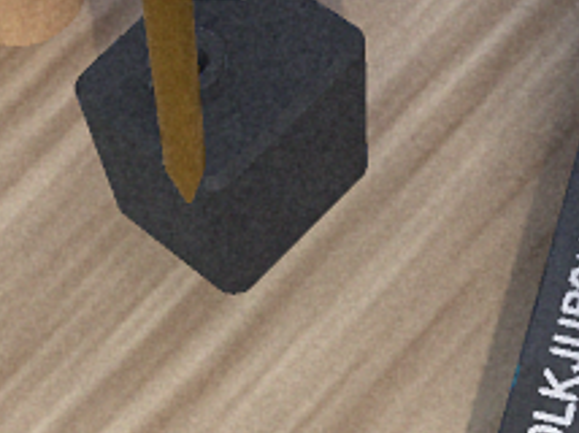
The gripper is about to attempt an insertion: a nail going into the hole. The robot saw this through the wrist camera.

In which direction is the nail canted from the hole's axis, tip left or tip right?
Left

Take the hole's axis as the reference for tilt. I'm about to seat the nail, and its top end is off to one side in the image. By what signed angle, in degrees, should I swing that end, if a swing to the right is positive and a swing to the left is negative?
-5.3°

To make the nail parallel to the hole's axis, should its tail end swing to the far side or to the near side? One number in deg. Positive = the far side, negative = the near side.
-0.4

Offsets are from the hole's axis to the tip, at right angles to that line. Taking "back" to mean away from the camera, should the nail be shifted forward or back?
back

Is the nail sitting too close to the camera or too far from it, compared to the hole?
Too close
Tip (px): [189, 201]
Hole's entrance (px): [184, 58]
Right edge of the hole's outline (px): [206, 52]
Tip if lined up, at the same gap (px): [183, 51]
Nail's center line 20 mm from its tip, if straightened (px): [164, 110]
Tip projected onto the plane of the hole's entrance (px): [191, 206]
